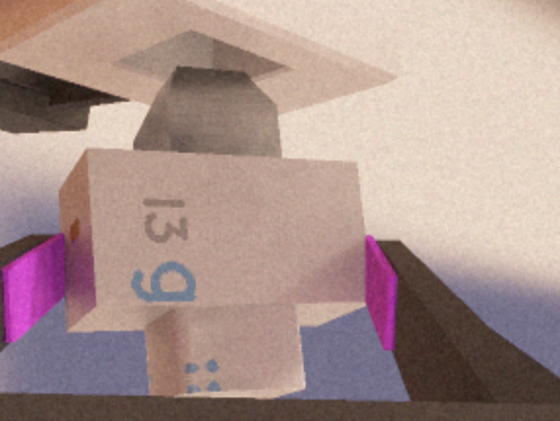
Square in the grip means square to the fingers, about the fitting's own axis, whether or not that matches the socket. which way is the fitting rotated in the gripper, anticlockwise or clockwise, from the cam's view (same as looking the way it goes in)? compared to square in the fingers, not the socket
clockwise

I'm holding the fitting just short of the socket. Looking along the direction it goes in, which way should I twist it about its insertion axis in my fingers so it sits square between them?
Counterclockwise

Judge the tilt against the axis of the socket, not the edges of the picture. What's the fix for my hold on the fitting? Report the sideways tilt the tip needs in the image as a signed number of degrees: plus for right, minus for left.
7.7°

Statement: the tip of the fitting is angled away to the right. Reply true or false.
false

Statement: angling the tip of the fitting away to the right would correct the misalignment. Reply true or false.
true

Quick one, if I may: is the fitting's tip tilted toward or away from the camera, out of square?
Away

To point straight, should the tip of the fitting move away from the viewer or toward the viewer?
toward

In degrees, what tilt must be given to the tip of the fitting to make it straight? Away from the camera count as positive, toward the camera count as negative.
-4.8°

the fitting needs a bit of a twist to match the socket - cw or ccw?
cw
